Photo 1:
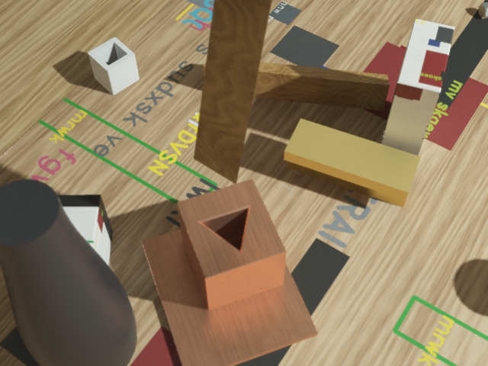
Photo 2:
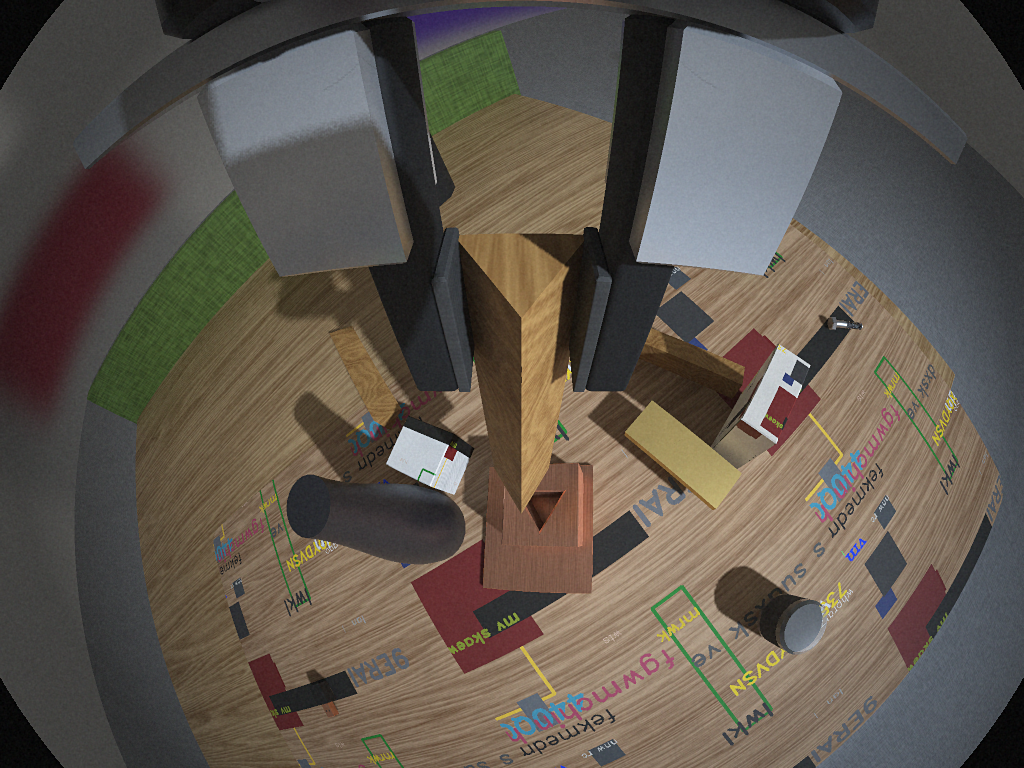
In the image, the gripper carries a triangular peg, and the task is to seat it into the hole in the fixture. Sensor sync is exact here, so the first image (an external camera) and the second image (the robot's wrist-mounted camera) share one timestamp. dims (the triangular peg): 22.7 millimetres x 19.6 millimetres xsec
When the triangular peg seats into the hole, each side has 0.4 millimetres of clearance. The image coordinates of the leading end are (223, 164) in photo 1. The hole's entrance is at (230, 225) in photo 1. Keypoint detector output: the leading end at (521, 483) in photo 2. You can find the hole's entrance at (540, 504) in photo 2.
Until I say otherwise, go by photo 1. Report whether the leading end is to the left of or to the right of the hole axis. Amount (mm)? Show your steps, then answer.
Leading end at (223, 164), hole at (230, 225)
Gap along the axis ≈ 42.9 mm
Pushed straight in, it lands at (226, 217)
Its miss has a component of 3.0 px left
Scale that way ≈ 2.1 px/mm
Offset = 3.0 / 2.1 = 1.4 mm
Final answer: left, 1.4 mm

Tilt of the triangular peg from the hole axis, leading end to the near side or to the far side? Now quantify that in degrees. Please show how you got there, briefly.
Leading end at (223, 164)
50 mm back along its center line: (241, 63)
If it were straight, that would be at (219, 82)
The difference has a component of 21.2 px to the far side
At about 1.98 px/mm, that's 21.2 / 1.98 = 10.7 mm
Its rear end leans asin(10.7 / 50) = 12° that way, so its leading end points to the near side
Final answer: near side, 12°

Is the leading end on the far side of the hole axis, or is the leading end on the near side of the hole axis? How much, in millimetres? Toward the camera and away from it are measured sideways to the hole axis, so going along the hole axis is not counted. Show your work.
Leading end at (223, 164), hole at (230, 225)
Gap along the axis ≈ 42.9 mm
Pushed straight in, it lands at (226, 217)
Its miss has a component of 8.4 px to the far side
Scale that way ≈ 1.8 px/mm
Offset = 8.4 / 1.8 = 4.7 mm
Final answer: far side, 4.7 mm

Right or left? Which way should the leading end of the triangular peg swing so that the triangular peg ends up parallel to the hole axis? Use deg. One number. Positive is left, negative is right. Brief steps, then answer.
Leading end at (223, 164)
50 mm back along its center line: (241, 63)
If it were straight, that would be at (219, 82)
The difference has a component of 22.7 px right
At about 2.72 px/mm, that's 22.7 / 2.72 = 8.3 mm
Its rear end leans asin(8.3 / 50) = 10° that way, so its leading end points left
Final answer: -10
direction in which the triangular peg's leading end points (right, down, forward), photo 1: [-0.15, 0.73, 0.66]
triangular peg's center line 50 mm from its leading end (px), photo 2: (521, 431)
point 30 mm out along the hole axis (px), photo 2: (527, 498)
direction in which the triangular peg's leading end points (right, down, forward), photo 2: [0.02, 0.54, 0.84]
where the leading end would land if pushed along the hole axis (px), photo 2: (540, 495)
